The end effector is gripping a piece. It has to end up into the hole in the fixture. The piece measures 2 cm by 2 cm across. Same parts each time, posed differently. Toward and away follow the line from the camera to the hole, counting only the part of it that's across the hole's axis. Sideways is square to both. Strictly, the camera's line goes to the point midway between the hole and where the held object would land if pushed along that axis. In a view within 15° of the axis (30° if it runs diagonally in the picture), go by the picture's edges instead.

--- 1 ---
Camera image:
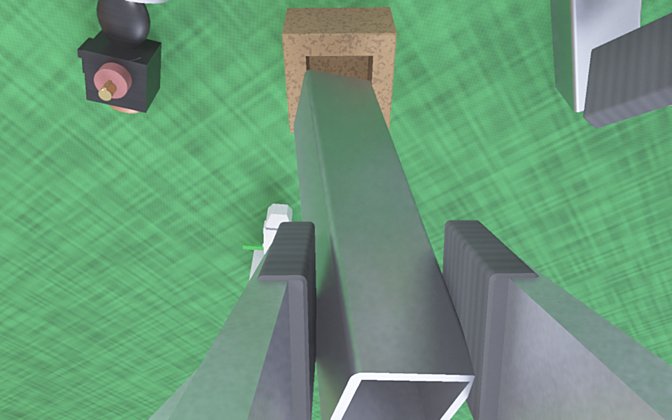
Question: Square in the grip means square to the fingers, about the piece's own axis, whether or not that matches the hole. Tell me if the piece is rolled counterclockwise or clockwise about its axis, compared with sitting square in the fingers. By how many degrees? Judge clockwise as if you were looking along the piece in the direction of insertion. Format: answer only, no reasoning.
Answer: Clockwise, 14.2 degrees
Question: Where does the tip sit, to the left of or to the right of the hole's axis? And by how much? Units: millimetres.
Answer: Left, 2.5 mm
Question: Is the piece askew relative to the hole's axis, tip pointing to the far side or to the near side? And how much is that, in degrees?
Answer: 0.0 degrees
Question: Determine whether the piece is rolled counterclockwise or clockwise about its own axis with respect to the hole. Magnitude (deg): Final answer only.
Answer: Clockwise, 14.2 degrees
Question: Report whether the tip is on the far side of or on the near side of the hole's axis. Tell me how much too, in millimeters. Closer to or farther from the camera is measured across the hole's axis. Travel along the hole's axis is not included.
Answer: Near side, 0.2 mm

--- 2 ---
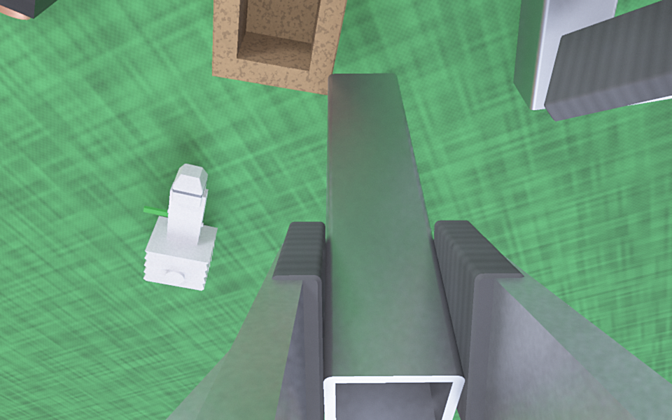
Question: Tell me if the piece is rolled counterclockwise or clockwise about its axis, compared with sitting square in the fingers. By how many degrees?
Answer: 0.0 degrees
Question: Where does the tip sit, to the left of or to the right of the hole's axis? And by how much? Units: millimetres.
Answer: Right, 24.8 mm
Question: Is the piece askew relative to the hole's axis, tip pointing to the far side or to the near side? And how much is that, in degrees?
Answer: 0.0 degrees
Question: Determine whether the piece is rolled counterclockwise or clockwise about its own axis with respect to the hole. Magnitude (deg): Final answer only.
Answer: Counterclockwise, 11.2 degrees
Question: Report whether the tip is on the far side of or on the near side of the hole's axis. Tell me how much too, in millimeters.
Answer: Far side, 21.3 mm

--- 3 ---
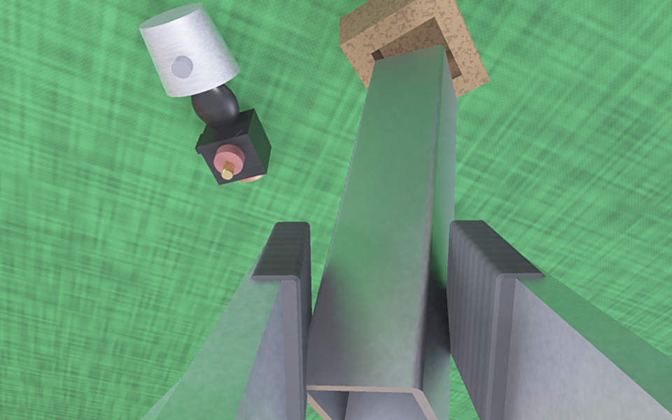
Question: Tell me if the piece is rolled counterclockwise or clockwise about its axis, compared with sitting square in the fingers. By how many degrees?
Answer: Counterclockwise, 20.7 degrees
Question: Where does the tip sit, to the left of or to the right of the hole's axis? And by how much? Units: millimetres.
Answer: Left, 1.8 mm
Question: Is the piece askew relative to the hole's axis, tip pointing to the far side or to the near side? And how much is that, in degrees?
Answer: Near side, 2.7 degrees
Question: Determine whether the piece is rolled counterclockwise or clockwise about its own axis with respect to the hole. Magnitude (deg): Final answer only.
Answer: Clockwise, 11.3 degrees
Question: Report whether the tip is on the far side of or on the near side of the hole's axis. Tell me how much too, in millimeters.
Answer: Far side, 0.5 mm

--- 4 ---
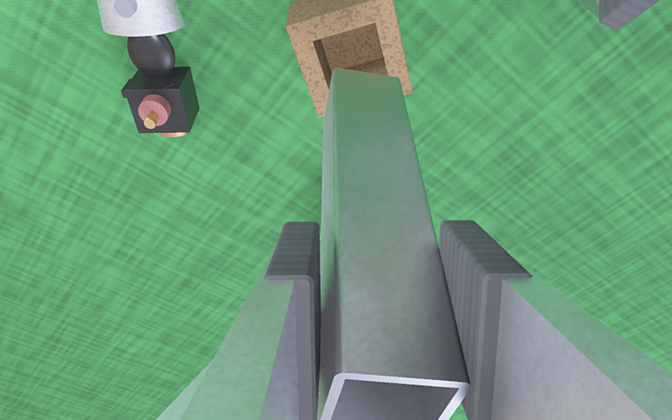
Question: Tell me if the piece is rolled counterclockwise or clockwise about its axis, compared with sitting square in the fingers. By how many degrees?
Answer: Clockwise, 10.1 degrees
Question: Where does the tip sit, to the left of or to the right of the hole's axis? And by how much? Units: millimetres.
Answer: Right, 1.6 mm
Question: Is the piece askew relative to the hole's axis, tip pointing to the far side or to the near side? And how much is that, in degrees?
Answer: Near side, 0.6 degrees
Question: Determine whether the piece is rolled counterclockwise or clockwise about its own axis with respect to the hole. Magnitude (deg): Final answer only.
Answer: Clockwise, 26.2 degrees
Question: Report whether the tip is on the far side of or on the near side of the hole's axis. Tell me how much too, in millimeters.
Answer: Far side, 3.6 mm
